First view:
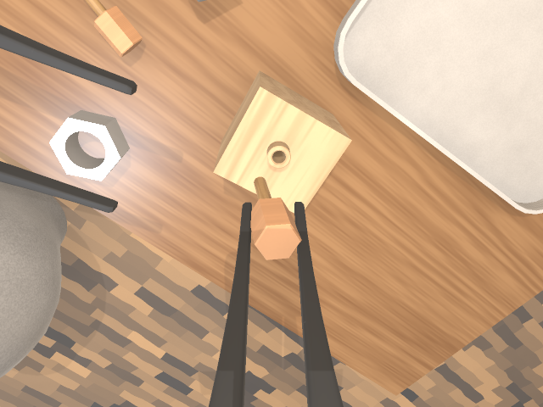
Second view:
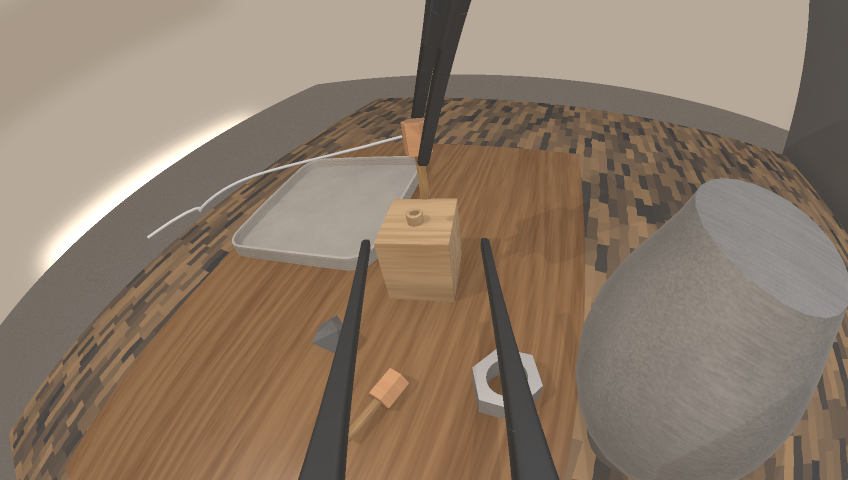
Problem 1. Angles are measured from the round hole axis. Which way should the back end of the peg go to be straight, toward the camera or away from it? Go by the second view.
Toward the camera, by 8°.
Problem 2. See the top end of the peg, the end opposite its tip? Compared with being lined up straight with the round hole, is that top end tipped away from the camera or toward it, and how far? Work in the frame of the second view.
Away from the camera, 8 degrees.
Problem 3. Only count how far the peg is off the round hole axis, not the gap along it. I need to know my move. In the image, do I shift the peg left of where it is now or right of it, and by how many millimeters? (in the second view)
Left of it, 7.8 mm
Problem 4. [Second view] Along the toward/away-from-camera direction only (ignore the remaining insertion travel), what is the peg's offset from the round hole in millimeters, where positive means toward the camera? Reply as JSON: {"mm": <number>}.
{"mm": 7.0}
